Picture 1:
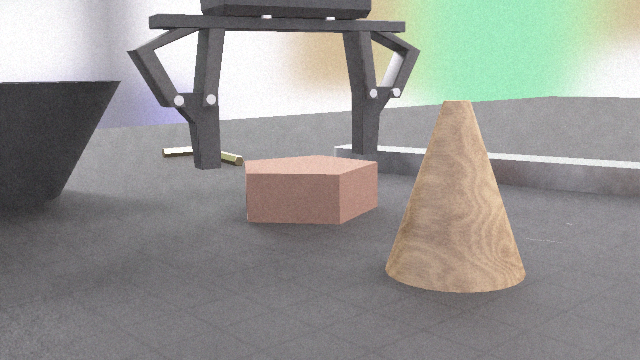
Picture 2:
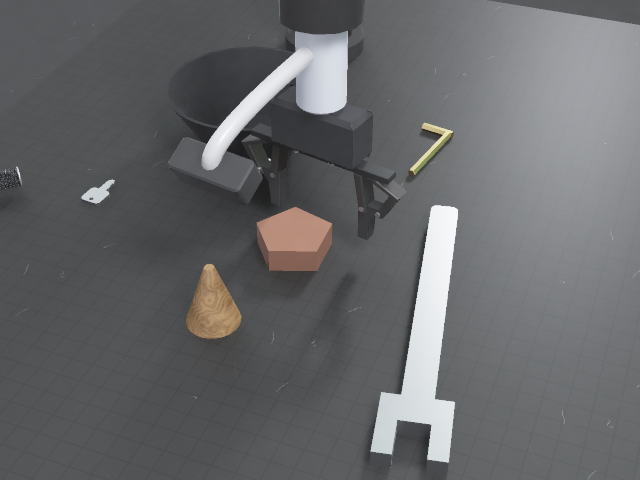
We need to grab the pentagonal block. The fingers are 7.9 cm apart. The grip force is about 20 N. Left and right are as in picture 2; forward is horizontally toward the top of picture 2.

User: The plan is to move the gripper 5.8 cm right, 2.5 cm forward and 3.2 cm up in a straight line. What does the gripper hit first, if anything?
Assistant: Nothing
